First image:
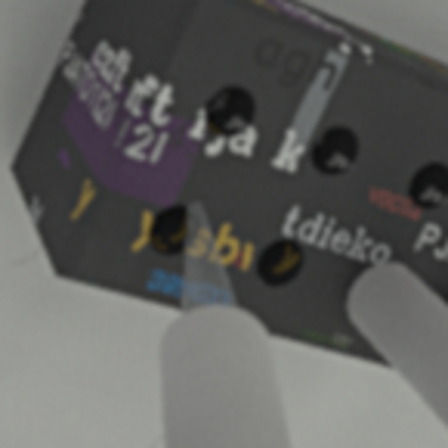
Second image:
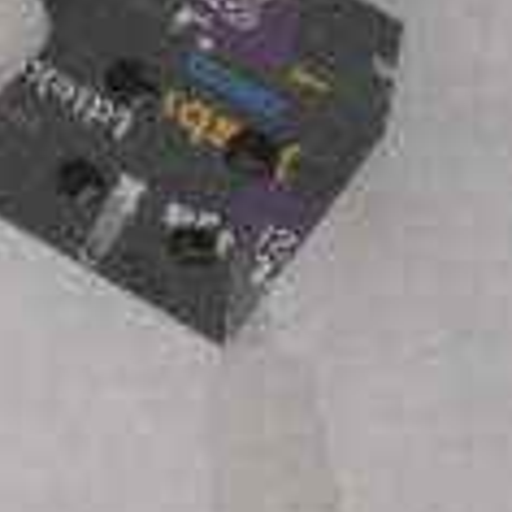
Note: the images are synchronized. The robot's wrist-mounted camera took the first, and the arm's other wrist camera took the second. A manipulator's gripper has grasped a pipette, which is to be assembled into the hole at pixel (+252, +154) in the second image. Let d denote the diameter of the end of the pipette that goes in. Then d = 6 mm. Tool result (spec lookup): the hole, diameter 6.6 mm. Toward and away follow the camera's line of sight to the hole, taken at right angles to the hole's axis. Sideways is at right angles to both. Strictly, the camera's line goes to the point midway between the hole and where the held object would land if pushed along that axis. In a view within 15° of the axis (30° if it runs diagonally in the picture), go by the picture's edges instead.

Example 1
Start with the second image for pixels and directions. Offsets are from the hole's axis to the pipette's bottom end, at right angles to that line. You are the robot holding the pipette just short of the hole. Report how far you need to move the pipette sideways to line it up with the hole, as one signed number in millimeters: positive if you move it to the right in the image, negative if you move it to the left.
-2.5 mm
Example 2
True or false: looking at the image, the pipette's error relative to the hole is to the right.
True
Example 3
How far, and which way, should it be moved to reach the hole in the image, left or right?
2.5 mm left
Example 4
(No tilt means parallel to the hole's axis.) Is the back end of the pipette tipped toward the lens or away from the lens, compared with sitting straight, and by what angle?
Toward the lens, 10°
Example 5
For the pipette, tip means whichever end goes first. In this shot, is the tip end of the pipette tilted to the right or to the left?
It's tilted to the left.
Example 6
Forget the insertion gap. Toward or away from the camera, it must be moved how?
Toward the camera
